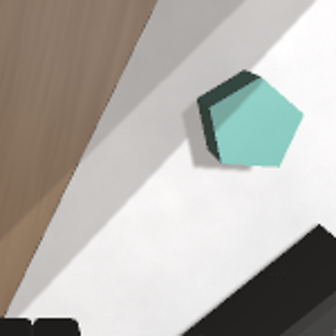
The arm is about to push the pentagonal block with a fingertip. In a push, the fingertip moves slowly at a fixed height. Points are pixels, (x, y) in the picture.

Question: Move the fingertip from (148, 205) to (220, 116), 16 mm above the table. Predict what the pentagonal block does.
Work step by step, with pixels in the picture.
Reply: In the picture, it goes mostly up.
The center of mass is at (246, 120).
The push's line passes left of the center of mass.
Pushing up, left of the center of mass, turns it clockwise.
Answer: It slides, and turns clockwise by about 15° (seen from above).
